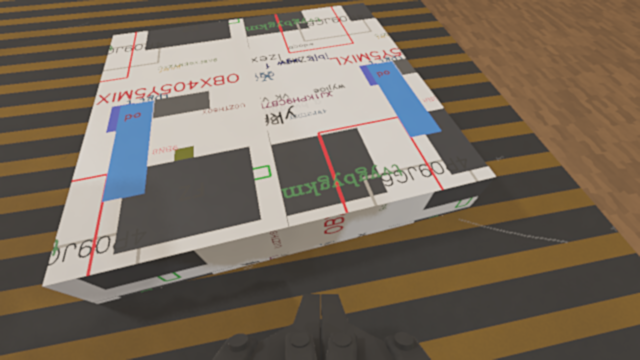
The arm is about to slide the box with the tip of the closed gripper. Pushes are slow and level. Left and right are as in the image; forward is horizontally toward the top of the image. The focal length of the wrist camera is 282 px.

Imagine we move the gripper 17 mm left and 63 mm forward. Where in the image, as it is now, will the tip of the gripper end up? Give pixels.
[283, 169]

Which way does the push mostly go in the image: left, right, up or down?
up

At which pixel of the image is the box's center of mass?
[267, 111]

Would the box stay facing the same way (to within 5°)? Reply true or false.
true

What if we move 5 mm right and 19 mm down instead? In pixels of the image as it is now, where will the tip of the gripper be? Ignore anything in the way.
[332, 326]

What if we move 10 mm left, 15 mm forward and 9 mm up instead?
[292, 265]

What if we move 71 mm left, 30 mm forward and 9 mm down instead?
[154, 245]

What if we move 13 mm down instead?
[321, 323]
